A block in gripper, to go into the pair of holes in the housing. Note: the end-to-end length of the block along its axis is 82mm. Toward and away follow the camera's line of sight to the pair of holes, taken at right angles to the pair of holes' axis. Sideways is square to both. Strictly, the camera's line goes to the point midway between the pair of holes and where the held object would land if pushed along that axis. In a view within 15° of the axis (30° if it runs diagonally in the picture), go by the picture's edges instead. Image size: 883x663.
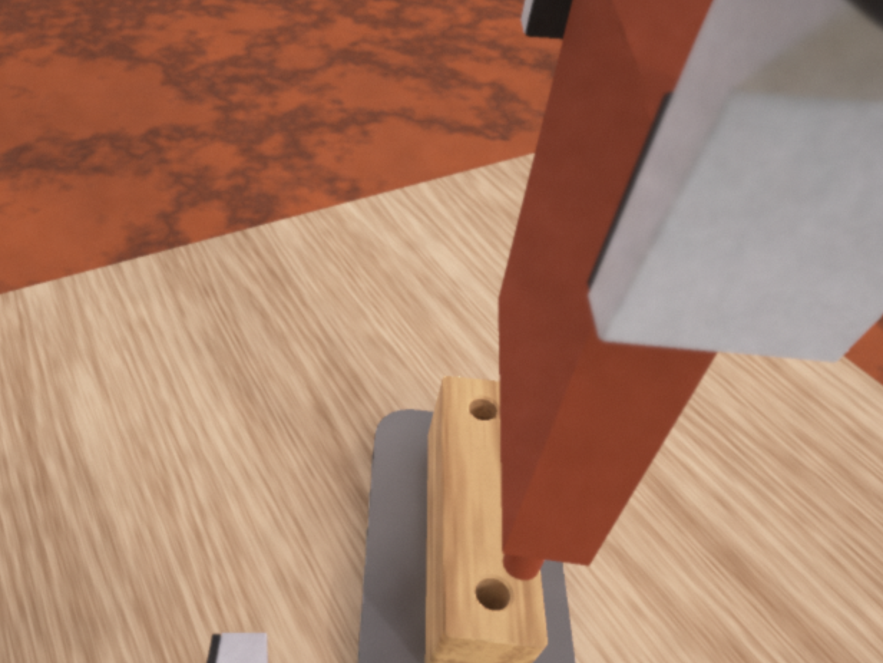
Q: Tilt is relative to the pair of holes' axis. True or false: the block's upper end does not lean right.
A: true
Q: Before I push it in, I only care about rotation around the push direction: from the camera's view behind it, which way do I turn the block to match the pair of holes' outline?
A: Counterclockwise
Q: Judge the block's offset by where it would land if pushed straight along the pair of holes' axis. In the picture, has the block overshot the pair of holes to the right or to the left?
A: It has overshot to the right.
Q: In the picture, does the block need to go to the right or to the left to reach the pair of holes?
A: It needs to go to the left.
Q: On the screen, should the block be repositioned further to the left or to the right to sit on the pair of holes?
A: It should be repositioned further to the left.
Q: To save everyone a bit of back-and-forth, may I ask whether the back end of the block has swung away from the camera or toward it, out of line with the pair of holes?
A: Away
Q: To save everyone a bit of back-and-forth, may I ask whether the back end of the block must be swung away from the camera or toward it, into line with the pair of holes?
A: Toward
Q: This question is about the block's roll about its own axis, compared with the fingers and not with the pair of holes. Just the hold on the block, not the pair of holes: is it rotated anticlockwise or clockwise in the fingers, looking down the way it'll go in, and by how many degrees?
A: Clockwise, 3°
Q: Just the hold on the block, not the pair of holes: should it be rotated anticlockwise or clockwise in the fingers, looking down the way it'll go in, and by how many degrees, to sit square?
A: Anticlockwise, 3°
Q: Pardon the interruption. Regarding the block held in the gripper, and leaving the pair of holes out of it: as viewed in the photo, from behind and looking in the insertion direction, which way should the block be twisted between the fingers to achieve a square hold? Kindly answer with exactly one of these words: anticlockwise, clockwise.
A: anticlockwise
